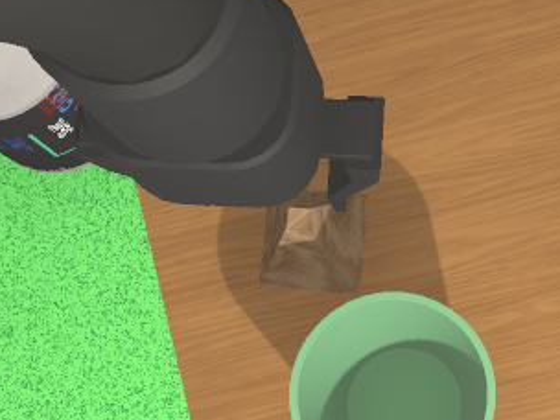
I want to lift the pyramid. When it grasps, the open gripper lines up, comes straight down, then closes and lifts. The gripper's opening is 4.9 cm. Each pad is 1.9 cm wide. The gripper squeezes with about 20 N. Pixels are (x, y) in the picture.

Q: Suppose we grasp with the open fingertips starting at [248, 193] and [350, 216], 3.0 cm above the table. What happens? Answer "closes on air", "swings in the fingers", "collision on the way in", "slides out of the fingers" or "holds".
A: holds
